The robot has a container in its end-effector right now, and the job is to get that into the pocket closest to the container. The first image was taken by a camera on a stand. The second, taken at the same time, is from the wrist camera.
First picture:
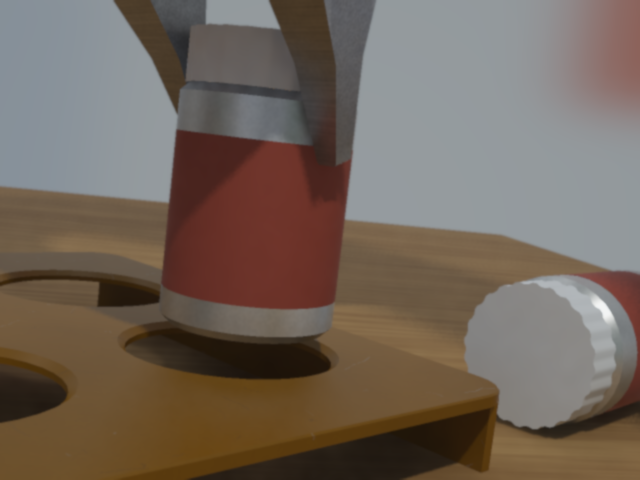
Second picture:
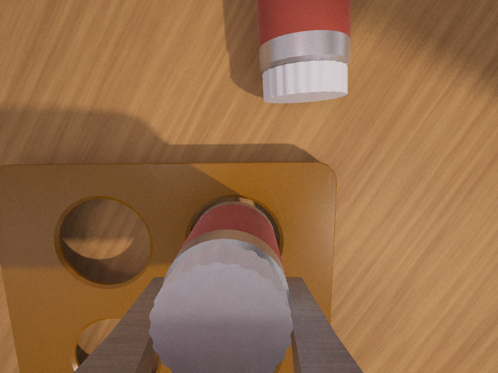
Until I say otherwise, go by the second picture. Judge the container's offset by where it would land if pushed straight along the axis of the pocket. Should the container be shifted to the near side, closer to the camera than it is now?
No
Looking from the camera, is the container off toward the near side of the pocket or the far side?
Near side
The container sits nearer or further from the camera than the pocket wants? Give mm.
Nearer, 3.7 mm.
